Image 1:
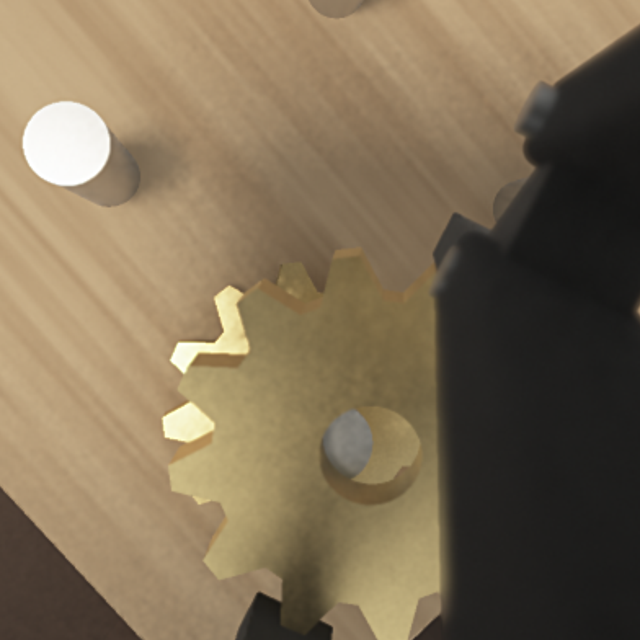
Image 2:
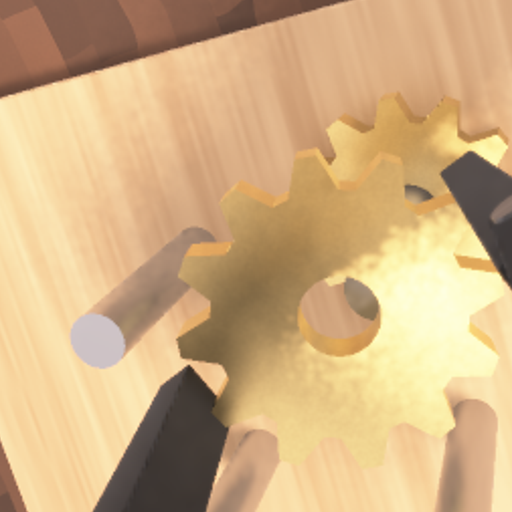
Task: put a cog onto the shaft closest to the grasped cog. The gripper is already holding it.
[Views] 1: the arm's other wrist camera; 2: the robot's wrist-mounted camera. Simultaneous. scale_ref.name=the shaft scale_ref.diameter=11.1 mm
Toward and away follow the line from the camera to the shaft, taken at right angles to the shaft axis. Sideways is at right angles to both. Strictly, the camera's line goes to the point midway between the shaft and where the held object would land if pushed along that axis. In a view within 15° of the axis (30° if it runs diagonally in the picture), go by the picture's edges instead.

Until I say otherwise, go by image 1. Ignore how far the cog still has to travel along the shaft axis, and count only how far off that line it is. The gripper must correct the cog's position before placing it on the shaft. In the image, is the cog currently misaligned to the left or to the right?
To the right
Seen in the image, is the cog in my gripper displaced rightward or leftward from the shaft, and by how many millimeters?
Rightward, 5 mm
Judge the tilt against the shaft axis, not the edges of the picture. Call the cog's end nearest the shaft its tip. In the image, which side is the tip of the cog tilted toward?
Right
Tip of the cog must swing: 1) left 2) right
1
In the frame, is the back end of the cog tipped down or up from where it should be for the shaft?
down
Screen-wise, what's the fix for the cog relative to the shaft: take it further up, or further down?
Take it further down on the screen.
